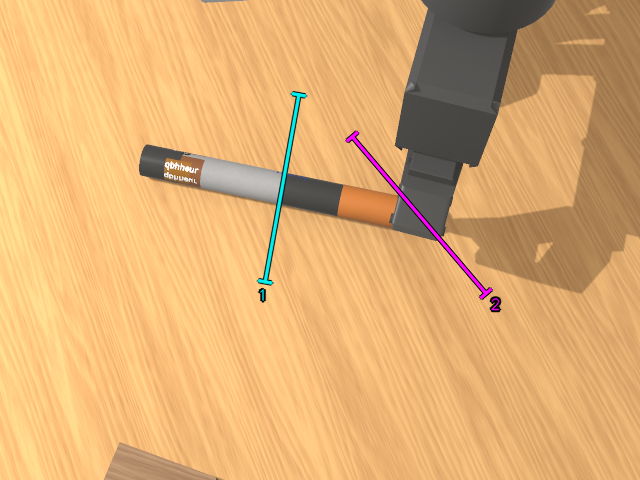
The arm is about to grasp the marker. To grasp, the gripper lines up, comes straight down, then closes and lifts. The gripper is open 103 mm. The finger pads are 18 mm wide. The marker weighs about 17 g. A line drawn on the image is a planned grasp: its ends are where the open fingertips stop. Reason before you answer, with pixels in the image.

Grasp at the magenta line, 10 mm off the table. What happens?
Open fingertips: (352, 136) and (486, 293)
Way in: clear.
The fingers overlap it by 6 mm from their tips.
They meet a corner or a slope.
That's too steep for friction to hold.
Answer: It slips out as the fingers close.
